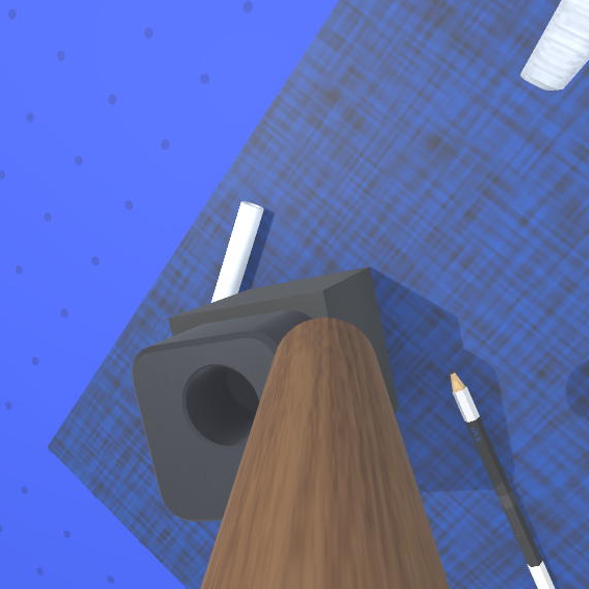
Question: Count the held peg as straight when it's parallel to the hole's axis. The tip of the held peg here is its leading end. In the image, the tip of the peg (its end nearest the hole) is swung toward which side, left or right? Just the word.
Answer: left
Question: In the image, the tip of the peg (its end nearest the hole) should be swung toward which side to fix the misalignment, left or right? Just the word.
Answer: right
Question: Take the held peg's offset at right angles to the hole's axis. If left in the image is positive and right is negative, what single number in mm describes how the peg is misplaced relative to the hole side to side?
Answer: -40.3 mm
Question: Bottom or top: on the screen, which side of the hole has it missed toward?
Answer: top
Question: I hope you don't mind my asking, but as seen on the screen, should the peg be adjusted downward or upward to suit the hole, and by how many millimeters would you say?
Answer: Downward, 23.2 mm
